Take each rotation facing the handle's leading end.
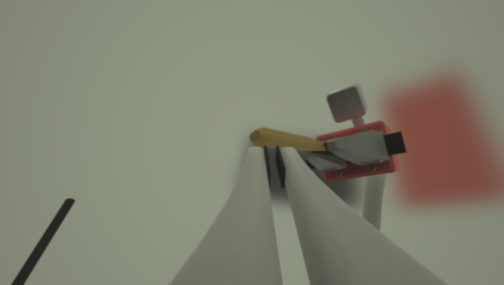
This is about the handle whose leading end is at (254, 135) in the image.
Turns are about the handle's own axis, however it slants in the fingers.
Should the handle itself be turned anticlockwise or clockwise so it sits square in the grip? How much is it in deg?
21° clockwise

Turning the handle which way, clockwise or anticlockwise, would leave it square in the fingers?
Clockwise
